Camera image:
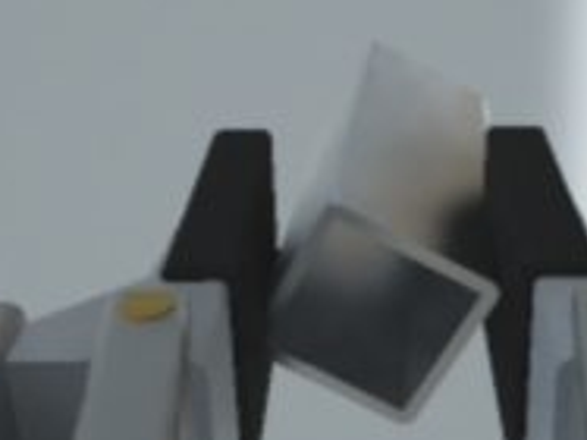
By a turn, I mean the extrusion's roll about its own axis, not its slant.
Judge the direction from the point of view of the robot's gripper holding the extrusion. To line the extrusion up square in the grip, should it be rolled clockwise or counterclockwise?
Counterclockwise

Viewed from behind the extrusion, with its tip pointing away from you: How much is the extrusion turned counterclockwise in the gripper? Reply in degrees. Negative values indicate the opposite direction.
-29
